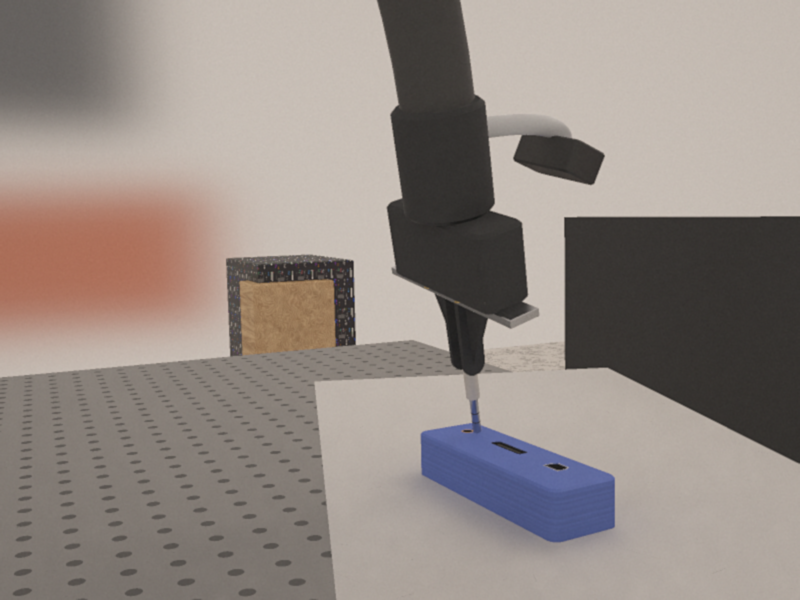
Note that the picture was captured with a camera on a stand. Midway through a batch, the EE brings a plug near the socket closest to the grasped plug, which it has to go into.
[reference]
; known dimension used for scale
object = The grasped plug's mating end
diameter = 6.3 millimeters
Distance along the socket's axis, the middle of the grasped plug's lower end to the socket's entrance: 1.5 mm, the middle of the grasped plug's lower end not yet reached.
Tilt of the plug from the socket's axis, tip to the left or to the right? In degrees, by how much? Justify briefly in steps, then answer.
Tip at (477, 431)
30 mm back along its center line: (473, 396)
If it were straight, that would be at (476, 391)
The difference has a component of 3.8 px to the left
At about 1.39 px/mm, that's 3.8 / 1.39 = 2.7 mm
Its top leans asin(2.7 / 30) = 5° that way, so its tip points to the right
Answer: 5° right

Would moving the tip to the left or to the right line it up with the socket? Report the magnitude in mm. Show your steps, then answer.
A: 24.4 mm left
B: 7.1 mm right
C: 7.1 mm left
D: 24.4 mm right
Tip at (477, 431), socket at (467, 431)
Gap along the axis ≈ 1.5 mm
Pushed straight in, it lands at (477, 433)
Its miss has a component of 9.7 px to the right
Scale that way ≈ 1.37 px/mm
Offset = 9.7 / 1.37 = 7.1 mm
Answer: C

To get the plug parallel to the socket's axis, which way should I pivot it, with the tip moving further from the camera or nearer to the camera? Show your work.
If it were straight, the plug would be seen about 75° from end-on
It's seen about 56° from end-on
Its top leans 75 - 56 = 19° nearer to the camera, so its tip points further from the camera
Answer: nearer

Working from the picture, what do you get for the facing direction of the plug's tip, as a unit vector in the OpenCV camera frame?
[0.14, 0.90, 0.41]

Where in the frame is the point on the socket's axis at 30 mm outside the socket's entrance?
(466, 391)

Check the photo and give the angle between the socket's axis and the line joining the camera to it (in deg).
75
